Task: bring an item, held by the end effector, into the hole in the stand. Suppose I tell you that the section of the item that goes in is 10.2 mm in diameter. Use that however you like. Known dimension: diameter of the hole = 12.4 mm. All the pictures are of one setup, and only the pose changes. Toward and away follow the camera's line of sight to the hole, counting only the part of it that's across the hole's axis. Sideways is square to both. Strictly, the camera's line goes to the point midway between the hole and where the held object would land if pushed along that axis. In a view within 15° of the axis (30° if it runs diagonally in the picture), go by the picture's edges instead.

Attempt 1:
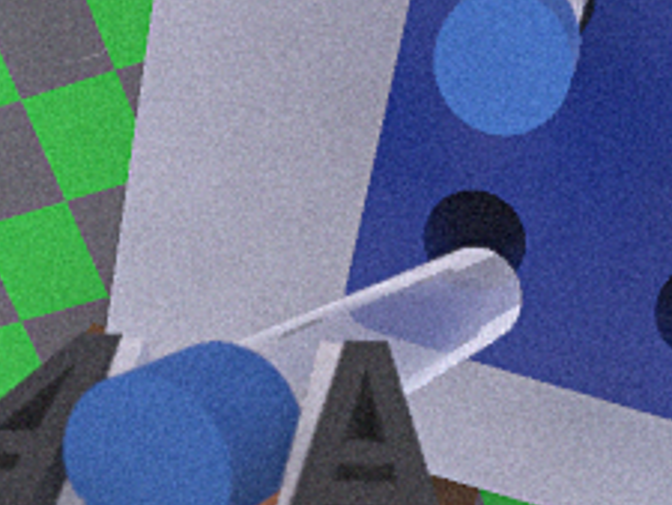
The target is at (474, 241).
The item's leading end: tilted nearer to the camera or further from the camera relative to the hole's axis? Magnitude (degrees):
Further, 5 degrees
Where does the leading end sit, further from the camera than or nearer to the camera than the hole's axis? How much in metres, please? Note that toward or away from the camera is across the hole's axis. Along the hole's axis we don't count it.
Nearer, 0.001 m
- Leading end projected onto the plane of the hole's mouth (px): (497, 240)

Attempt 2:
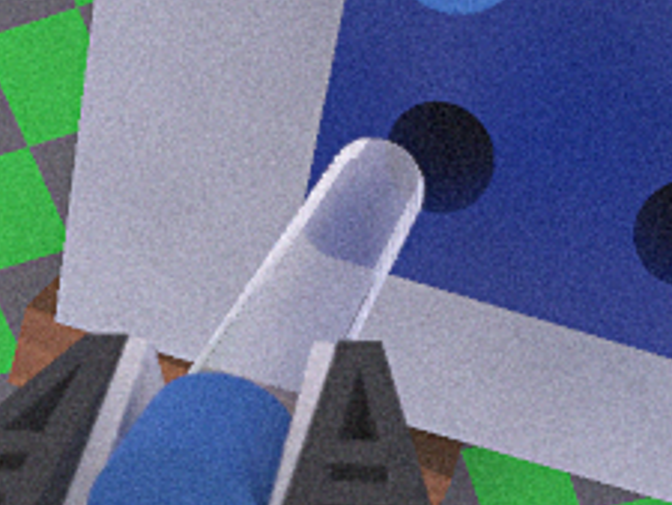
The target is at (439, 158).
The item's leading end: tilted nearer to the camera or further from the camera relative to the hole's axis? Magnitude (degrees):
Nearer, 3 degrees
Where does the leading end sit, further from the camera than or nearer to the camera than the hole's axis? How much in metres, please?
Further, 0.003 m
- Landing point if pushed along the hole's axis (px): (394, 158)

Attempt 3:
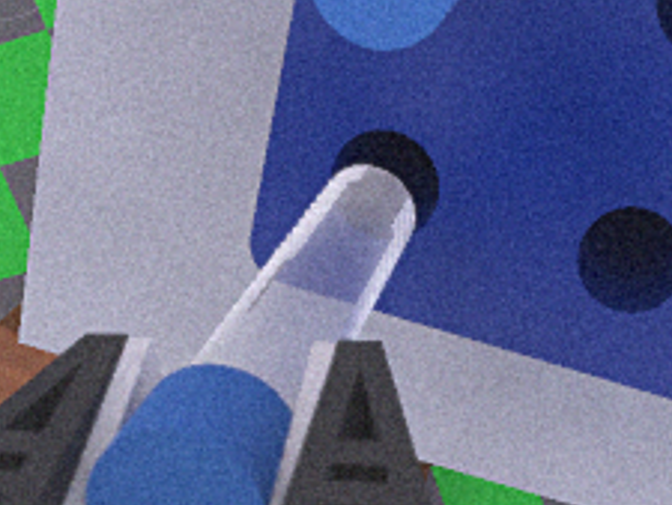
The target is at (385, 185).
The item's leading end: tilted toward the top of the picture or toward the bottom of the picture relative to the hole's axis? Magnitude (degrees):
0 degrees
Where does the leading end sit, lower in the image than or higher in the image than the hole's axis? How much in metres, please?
0.000 m
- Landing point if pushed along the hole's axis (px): (385, 185)

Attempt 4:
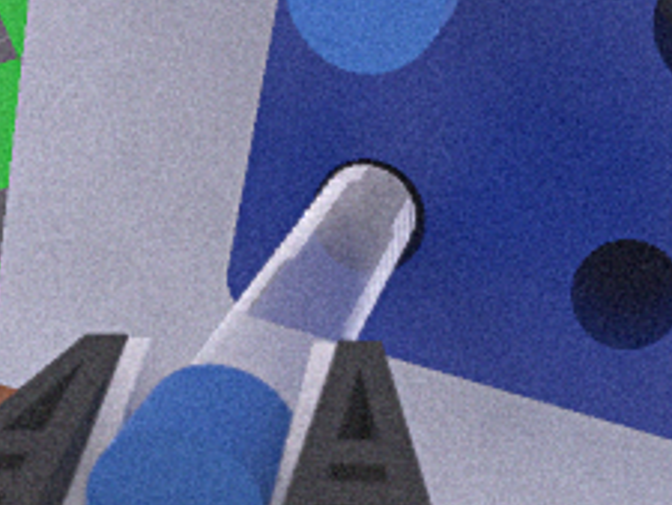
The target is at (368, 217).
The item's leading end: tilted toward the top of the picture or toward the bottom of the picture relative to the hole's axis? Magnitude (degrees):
Up, 1 degree
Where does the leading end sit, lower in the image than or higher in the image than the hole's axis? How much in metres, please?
Higher, 0.001 m
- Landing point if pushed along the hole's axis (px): (369, 209)

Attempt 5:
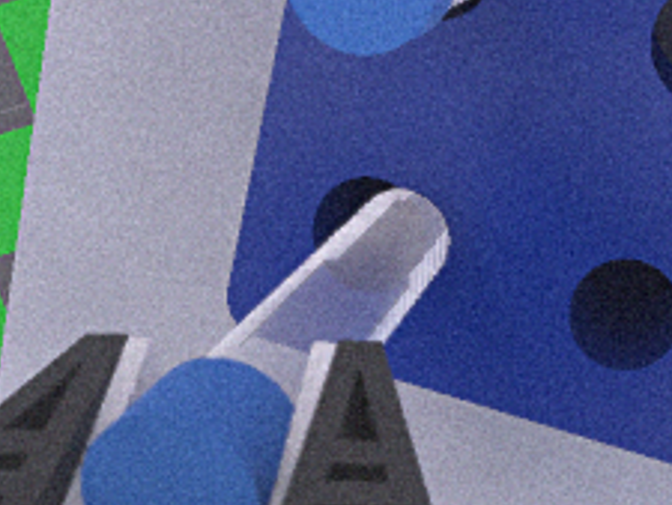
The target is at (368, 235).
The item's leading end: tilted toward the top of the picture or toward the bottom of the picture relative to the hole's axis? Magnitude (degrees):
Up, 3 degrees
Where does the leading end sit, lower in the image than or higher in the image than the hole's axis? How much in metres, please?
0.000 m
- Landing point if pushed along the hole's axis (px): (405, 234)

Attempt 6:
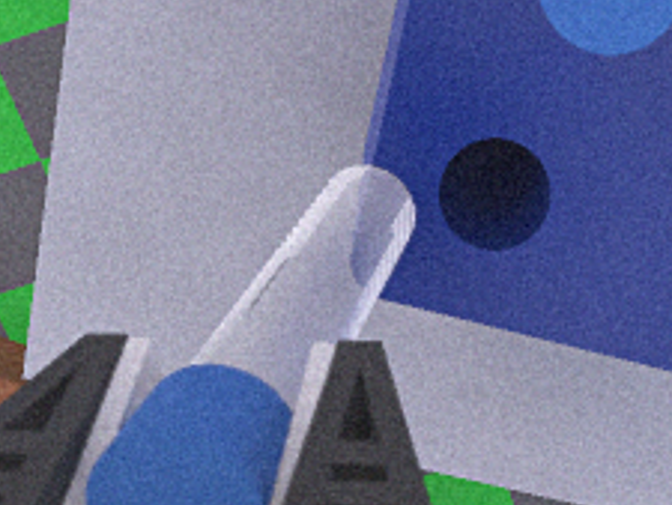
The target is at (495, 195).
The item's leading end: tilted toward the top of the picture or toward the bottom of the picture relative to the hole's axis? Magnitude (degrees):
0 degrees
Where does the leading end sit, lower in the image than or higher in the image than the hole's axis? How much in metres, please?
0.000 m
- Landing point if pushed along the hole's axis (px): (369, 198)

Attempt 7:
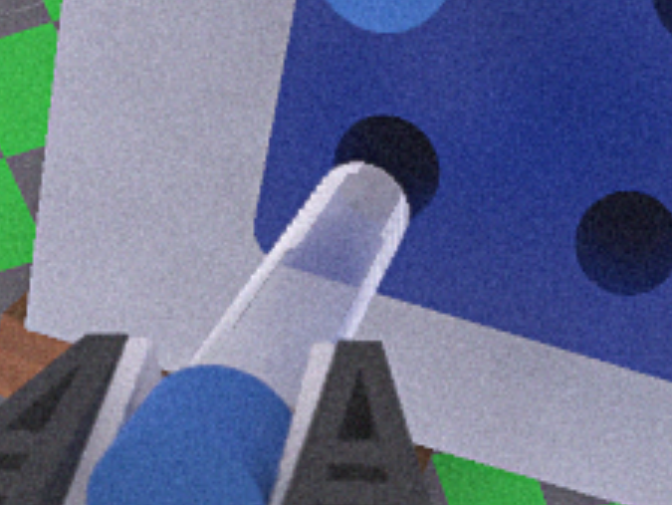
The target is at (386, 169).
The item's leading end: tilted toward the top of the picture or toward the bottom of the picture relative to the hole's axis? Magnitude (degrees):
0 degrees
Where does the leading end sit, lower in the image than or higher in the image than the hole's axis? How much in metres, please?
0.000 m
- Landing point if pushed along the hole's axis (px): (385, 173)

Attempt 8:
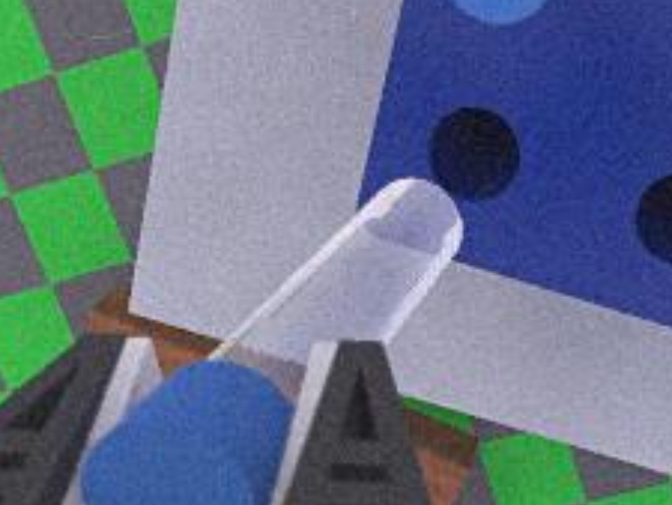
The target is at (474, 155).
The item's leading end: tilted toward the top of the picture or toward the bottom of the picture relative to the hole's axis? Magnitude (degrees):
0 degrees
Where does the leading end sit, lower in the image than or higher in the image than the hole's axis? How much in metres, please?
Higher, 0.002 m
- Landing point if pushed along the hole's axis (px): (469, 137)
